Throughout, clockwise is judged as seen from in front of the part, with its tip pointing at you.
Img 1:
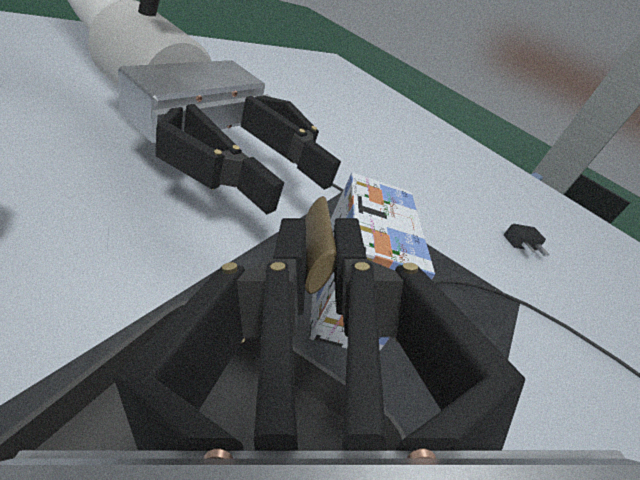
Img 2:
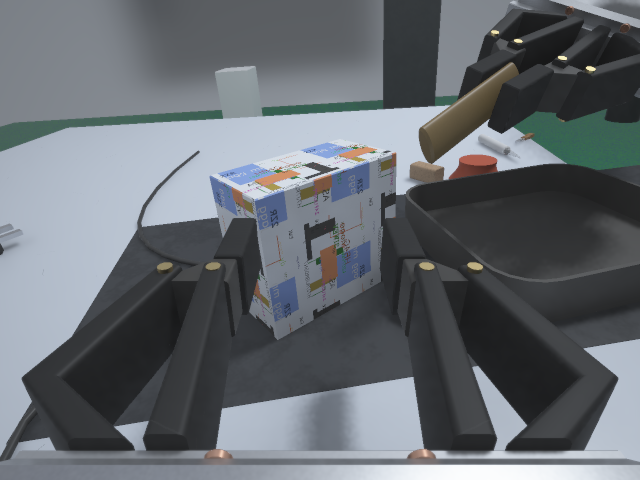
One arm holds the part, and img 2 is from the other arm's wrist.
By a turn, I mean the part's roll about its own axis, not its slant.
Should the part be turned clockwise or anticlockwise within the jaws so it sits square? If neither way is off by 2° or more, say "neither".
Clockwise
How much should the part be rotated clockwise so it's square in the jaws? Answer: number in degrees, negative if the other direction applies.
28
